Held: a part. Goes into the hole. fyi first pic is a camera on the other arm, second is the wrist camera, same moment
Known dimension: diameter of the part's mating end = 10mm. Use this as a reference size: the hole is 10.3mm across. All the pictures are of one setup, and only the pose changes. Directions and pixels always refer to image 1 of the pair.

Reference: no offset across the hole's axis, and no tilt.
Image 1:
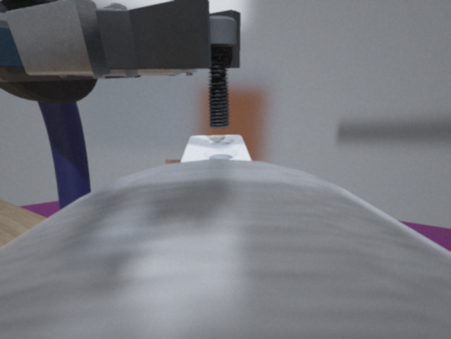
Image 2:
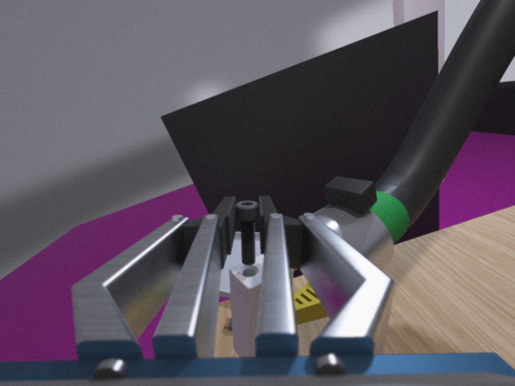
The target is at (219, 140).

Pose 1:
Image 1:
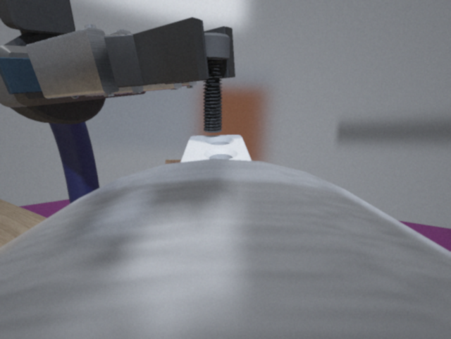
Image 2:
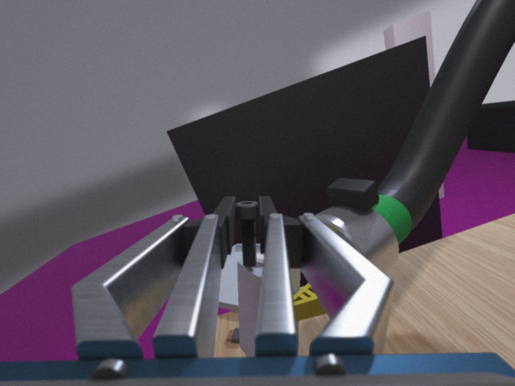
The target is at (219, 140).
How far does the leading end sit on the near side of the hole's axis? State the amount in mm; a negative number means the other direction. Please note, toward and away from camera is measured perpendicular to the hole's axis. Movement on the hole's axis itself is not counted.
-8.3

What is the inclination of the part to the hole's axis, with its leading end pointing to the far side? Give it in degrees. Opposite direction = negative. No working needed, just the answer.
-0.4

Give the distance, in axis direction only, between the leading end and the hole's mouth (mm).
3.0 mm

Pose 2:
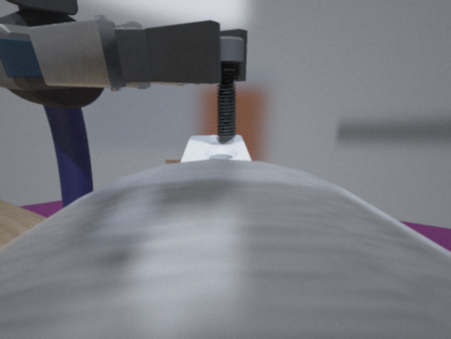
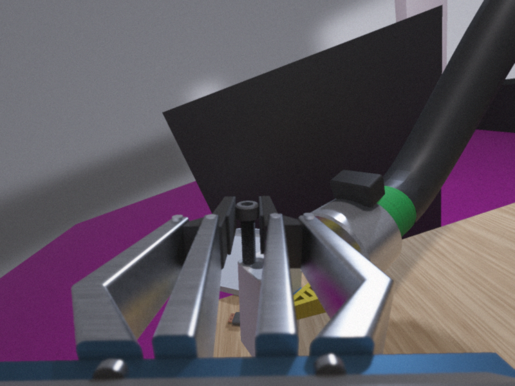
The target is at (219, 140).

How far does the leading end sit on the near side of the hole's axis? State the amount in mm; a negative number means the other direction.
-4.9

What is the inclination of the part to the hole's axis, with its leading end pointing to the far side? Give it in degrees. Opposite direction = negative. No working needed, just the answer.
-0.5

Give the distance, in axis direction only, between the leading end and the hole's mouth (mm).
1.3 mm

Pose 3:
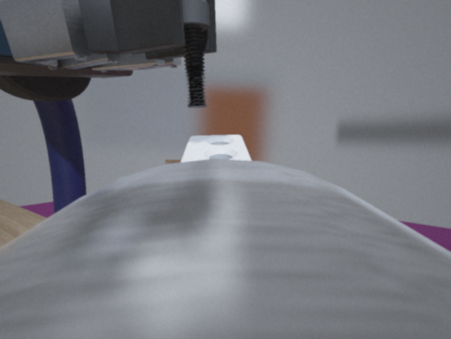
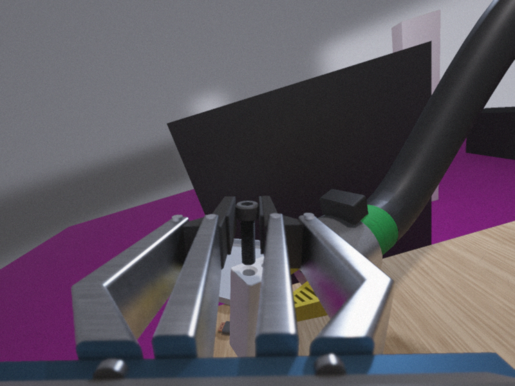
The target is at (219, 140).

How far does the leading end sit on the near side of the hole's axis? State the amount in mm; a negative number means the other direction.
-8.3

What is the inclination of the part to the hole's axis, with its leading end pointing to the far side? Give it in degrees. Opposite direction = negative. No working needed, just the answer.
-3.9

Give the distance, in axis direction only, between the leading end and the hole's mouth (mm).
15.3 mm

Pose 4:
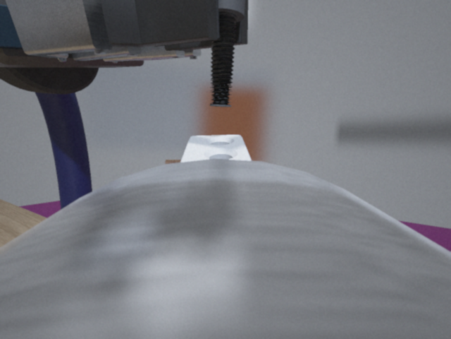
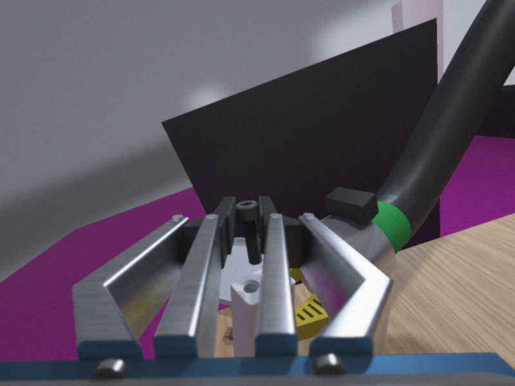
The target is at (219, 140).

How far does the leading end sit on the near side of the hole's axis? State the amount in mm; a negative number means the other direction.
5.4

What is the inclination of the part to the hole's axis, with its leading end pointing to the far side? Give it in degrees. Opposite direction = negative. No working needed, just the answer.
-6.4

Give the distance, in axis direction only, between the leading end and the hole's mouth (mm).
17.2 mm

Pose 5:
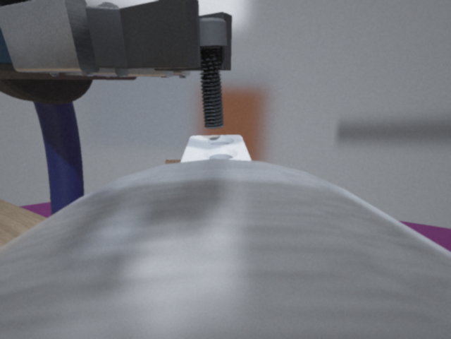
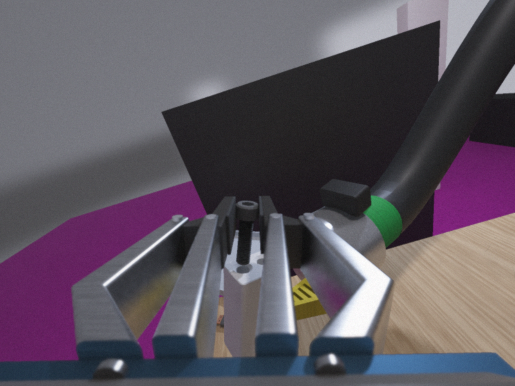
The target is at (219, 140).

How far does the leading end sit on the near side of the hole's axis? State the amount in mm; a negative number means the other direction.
-1.6

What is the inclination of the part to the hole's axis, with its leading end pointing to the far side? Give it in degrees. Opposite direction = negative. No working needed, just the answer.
2.8

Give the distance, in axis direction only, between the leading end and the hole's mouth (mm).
6.9 mm
